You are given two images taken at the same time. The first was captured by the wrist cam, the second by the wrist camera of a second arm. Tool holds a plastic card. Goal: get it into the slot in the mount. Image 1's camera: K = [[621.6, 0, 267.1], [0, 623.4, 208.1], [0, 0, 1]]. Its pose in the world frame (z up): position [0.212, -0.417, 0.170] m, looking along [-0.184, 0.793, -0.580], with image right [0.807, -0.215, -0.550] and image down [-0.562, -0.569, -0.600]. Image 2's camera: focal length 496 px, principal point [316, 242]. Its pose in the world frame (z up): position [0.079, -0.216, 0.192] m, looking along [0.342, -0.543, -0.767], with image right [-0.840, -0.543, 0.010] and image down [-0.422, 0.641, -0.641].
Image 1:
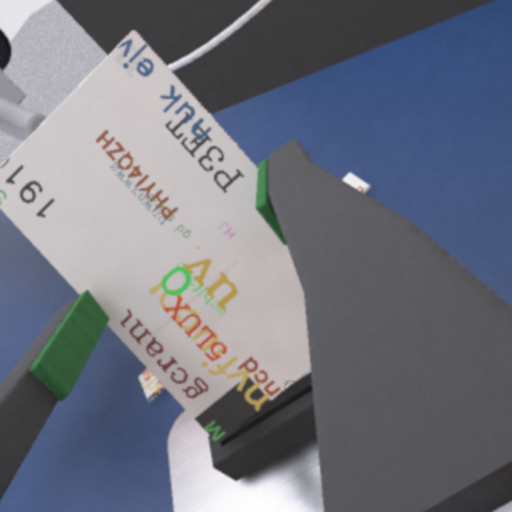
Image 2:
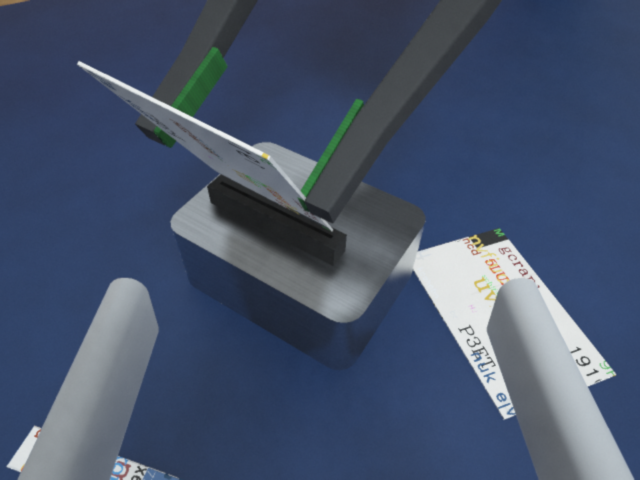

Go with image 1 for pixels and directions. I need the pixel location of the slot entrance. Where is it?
[309, 389]
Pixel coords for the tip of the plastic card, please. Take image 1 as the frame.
[297, 379]
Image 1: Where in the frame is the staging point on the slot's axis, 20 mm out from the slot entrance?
[264, 351]
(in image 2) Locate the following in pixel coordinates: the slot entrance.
[273, 208]
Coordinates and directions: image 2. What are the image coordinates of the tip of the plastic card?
[272, 199]
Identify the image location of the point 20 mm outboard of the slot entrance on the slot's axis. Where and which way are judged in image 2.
[270, 170]
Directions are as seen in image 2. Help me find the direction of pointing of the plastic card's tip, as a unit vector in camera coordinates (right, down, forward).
[0.19, 0.16, 0.97]
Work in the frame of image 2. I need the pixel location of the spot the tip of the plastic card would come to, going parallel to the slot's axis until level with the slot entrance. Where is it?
[273, 209]
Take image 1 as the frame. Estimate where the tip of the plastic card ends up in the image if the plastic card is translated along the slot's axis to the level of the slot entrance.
[308, 388]
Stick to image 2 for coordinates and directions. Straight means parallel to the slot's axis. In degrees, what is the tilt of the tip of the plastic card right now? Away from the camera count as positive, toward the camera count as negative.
+30°
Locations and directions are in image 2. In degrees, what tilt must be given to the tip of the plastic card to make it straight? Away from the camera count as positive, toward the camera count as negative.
-30°
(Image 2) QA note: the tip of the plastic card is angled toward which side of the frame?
Right
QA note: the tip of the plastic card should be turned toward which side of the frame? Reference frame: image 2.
Left
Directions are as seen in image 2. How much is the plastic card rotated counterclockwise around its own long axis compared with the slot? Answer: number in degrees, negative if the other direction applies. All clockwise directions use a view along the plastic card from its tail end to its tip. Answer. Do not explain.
1
